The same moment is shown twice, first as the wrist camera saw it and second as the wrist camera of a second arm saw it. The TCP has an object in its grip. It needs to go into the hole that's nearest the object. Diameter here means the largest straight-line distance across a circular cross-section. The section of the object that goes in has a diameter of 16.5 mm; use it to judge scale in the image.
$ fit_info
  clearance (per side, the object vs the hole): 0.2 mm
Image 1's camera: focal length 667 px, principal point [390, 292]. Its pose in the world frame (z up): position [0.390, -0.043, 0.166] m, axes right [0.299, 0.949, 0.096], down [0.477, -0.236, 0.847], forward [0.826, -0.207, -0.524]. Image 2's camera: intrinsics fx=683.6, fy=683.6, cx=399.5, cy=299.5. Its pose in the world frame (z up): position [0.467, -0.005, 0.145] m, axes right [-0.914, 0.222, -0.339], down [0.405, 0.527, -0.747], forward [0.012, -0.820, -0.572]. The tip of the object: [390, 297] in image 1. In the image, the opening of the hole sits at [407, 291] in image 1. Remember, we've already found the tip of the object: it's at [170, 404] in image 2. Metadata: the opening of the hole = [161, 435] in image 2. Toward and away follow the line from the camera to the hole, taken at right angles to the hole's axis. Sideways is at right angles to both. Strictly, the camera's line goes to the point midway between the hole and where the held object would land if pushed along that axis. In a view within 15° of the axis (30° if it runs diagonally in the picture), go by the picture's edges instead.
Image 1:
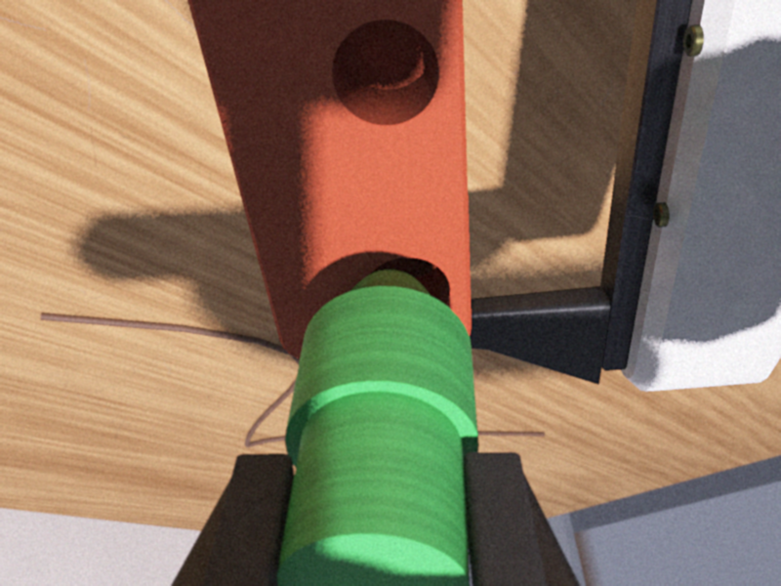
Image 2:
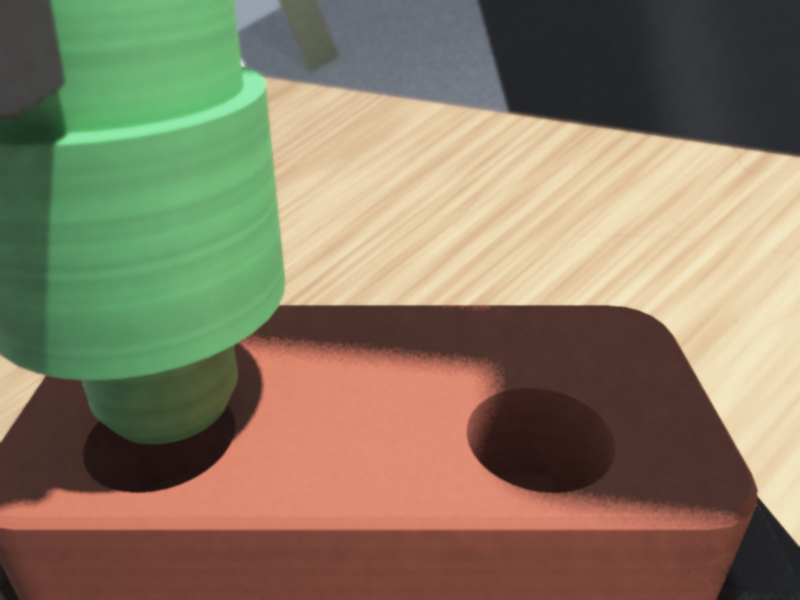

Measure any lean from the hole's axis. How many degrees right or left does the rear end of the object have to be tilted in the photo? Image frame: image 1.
2° right.
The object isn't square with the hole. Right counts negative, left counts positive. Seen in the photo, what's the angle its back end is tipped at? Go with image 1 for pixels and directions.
2°
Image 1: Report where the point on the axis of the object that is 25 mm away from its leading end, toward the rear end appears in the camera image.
[384, 393]
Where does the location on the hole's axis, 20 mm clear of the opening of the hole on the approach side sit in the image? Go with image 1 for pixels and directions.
[409, 364]
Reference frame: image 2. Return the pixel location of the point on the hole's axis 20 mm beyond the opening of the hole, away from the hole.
[122, 288]
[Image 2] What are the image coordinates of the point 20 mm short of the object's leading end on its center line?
[135, 253]
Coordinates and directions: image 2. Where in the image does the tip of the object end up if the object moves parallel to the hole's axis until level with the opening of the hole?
[172, 415]
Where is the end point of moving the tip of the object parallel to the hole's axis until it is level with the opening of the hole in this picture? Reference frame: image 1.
[390, 291]
